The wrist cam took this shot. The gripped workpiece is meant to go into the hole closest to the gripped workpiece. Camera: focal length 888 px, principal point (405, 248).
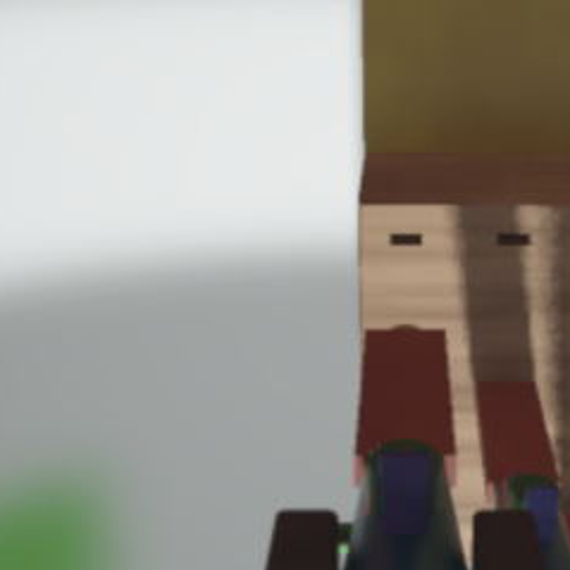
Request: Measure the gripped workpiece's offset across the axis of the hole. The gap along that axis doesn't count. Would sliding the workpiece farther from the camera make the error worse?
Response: Yes
